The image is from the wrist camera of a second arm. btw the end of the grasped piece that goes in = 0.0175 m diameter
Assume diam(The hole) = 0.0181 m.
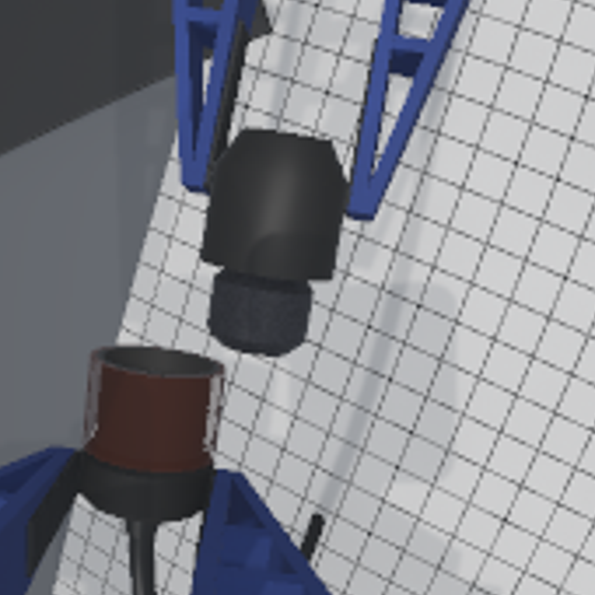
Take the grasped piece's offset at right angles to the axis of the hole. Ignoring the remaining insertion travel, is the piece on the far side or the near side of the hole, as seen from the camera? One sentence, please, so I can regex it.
It is on the far side.
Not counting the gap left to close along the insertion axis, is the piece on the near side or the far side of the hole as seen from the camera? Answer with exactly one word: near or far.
far
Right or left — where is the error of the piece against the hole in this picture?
Right
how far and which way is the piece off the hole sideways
16 mm right
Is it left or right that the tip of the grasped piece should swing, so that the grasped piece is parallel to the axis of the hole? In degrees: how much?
1 deg right
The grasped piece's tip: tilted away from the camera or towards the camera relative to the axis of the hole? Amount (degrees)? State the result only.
1 deg away
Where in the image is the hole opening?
(158, 360)
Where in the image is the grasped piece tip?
(254, 347)
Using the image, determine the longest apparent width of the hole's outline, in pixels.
112
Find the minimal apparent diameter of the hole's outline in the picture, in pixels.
24
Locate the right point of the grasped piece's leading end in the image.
(288, 352)
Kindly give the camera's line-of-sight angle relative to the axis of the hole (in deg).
78
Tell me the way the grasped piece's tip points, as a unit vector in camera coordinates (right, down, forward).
[-0.16, 0.97, 0.19]
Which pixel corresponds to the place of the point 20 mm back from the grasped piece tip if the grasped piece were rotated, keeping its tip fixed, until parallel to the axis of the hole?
(269, 233)
